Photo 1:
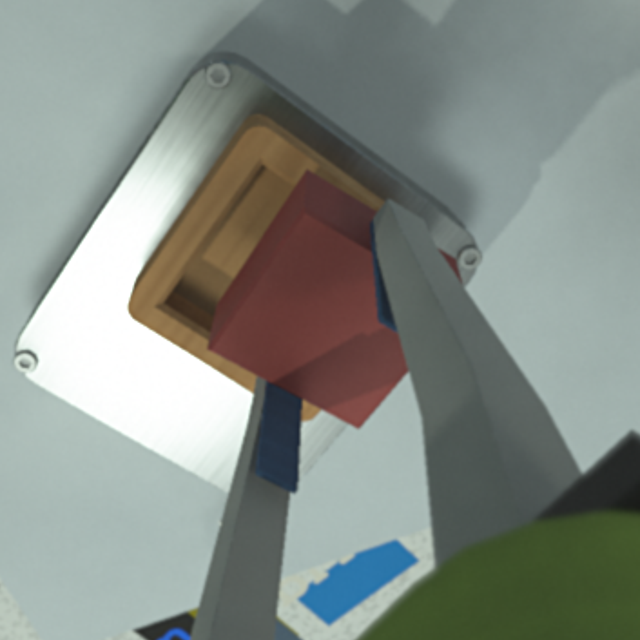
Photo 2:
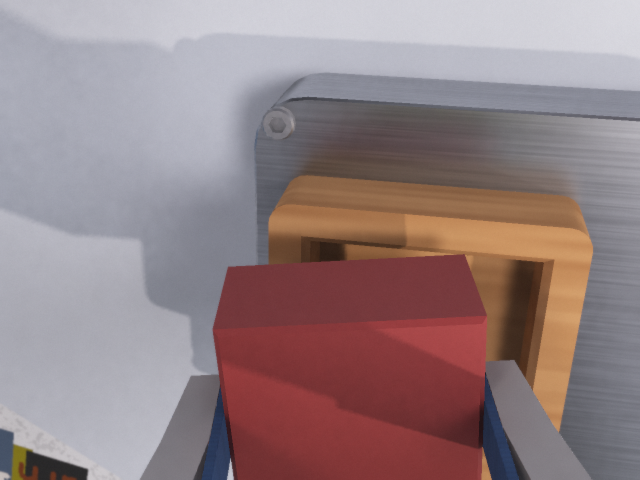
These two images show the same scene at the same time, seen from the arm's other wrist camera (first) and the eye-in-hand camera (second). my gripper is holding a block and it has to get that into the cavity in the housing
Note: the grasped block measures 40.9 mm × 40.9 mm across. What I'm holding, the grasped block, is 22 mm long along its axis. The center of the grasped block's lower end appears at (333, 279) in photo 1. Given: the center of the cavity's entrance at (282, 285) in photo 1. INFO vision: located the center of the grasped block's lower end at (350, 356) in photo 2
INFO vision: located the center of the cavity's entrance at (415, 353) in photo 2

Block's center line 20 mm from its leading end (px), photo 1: (333, 323)
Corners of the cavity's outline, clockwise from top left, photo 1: (262, 165), (404, 265), (300, 391), (162, 305)
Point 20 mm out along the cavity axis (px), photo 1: (287, 316)
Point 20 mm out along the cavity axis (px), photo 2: (408, 415)
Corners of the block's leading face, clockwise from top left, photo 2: (233, 268), (458, 256), (455, 436), (255, 445)
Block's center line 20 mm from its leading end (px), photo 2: (354, 426)
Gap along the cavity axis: 0.012 m
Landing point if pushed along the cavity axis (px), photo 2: (359, 322)
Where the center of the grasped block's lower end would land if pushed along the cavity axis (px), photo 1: (328, 262)
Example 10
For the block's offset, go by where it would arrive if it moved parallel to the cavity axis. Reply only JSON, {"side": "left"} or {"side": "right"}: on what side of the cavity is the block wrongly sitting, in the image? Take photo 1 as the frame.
{"side": "right"}
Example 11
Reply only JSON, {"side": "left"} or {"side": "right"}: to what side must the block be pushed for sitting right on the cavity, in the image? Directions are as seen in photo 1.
{"side": "left"}
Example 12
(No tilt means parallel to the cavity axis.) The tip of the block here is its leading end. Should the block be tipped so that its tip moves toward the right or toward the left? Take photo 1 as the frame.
Its tip should move toward the left.
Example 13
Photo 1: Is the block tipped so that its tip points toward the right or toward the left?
Its tip points toward the right.
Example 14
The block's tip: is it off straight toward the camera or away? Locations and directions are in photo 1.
Toward, by 6°.
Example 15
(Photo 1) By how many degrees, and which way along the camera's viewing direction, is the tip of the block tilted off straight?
6° toward the camera
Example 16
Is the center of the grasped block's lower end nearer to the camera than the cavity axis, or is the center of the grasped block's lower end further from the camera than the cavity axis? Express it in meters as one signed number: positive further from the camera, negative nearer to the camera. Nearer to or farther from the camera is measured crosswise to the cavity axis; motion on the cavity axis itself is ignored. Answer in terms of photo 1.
-0.003
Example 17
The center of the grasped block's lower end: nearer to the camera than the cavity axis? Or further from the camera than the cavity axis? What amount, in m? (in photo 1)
Nearer, 0.003 m
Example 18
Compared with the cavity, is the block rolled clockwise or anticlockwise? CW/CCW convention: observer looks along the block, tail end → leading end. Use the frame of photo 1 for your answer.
Anticlockwise
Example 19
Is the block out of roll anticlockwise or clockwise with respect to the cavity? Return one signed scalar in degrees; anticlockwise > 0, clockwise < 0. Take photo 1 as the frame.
5
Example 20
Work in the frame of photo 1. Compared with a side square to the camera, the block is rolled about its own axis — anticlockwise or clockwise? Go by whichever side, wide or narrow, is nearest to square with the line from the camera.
Clockwise
